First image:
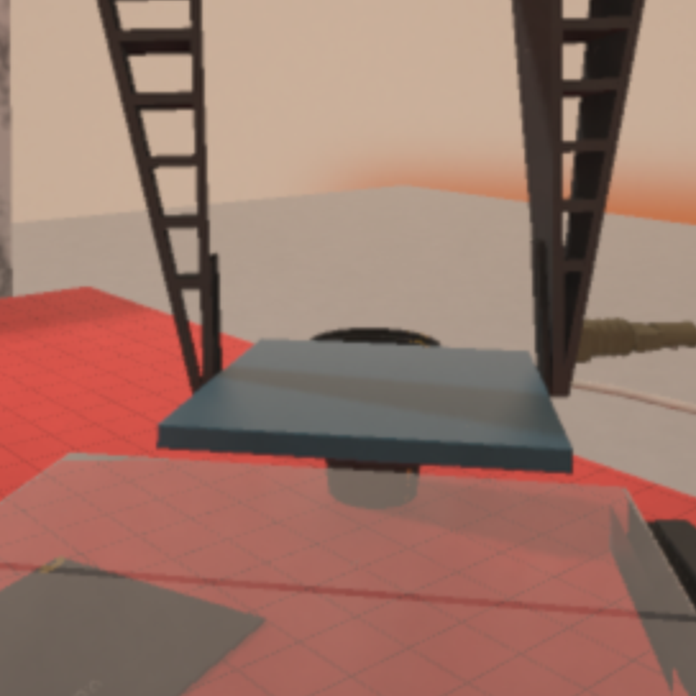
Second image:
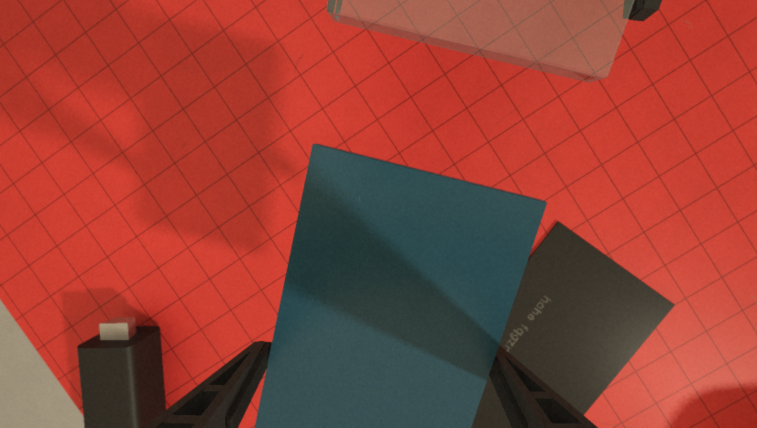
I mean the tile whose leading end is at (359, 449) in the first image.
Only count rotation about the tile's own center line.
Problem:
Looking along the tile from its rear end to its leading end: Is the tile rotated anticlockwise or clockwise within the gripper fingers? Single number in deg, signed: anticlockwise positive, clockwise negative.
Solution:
4
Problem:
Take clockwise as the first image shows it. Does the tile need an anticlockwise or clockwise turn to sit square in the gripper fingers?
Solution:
anticlockwise
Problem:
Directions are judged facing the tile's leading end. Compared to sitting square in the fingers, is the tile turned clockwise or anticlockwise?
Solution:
clockwise
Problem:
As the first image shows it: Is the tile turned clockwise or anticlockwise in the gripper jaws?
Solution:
clockwise
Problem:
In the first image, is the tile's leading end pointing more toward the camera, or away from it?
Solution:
toward
